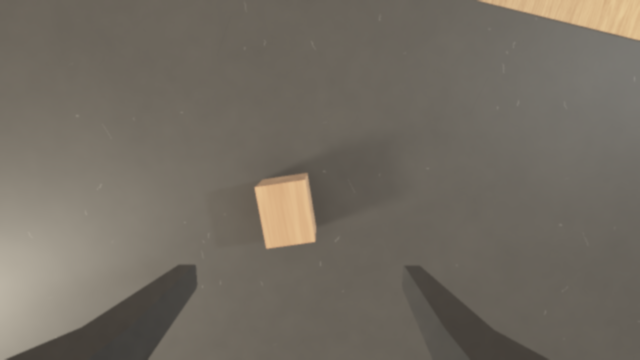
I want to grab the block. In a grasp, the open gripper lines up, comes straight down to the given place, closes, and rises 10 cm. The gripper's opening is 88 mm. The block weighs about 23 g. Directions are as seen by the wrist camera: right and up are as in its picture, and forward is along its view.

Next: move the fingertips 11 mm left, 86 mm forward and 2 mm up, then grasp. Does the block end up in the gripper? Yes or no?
Yes

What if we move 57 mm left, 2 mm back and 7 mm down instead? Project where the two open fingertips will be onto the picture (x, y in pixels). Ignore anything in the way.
(60, 292) and (267, 293)

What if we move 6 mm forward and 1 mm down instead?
(201, 273) and (399, 274)

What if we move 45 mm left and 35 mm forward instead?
(137, 256) and (301, 256)

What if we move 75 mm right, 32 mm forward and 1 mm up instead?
(362, 255) and (531, 256)
